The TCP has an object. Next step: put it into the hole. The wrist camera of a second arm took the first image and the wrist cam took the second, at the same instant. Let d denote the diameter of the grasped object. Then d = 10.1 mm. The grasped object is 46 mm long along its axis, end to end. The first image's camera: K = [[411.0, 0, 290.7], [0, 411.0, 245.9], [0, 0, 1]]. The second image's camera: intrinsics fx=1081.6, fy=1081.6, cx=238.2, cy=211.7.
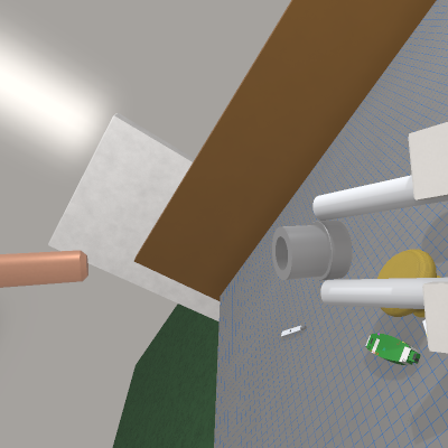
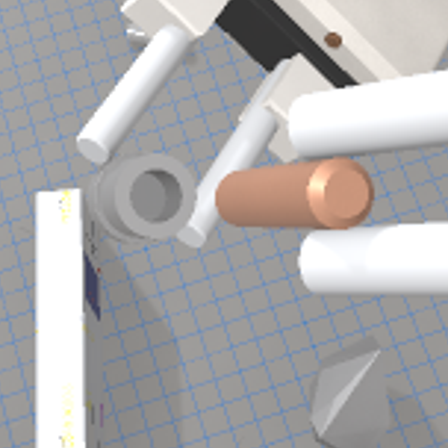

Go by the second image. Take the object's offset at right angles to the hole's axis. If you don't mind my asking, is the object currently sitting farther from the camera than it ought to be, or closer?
closer
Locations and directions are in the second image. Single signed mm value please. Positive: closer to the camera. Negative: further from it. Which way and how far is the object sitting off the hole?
3.2
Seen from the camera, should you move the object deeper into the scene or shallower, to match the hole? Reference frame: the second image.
Deeper
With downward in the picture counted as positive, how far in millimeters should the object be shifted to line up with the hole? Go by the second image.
-2.1 mm
